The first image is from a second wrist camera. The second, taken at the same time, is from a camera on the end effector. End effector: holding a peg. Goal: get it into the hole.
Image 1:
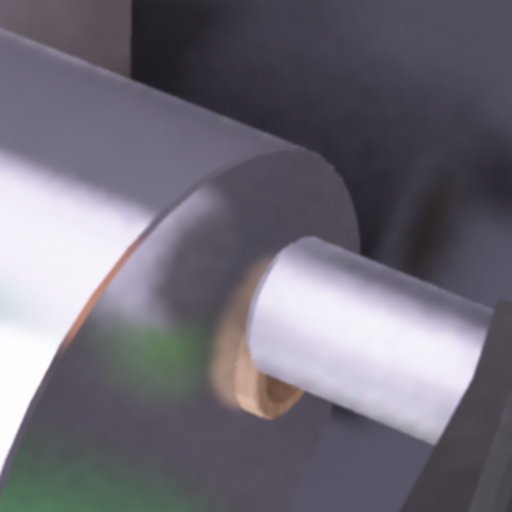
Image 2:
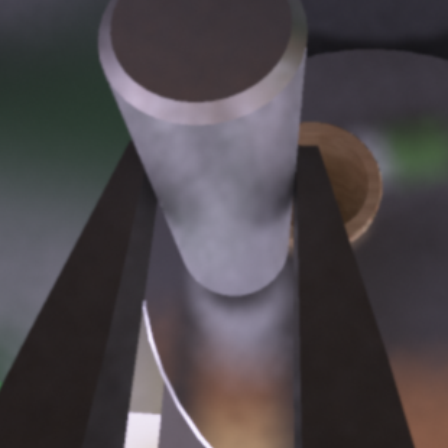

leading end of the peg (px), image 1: [281, 302]
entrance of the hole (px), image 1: [300, 346]
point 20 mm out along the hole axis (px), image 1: [401, 388]
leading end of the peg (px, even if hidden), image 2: [234, 242]
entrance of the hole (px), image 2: [314, 180]
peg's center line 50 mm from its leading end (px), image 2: [218, 138]
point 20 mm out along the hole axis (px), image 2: [321, 139]
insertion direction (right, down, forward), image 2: [0.08, 0.48, 0.87]
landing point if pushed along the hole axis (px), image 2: [235, 247]
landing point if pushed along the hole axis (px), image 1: [264, 295]
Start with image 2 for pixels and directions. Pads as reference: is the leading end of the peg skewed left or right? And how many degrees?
0°
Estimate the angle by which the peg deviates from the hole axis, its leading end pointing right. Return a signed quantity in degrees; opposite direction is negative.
0
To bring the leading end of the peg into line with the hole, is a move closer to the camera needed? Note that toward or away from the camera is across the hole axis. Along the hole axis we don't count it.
no
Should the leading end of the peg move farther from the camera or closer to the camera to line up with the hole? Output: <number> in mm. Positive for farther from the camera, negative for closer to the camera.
15.7
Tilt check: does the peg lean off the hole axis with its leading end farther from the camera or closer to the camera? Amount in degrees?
farther, 1°
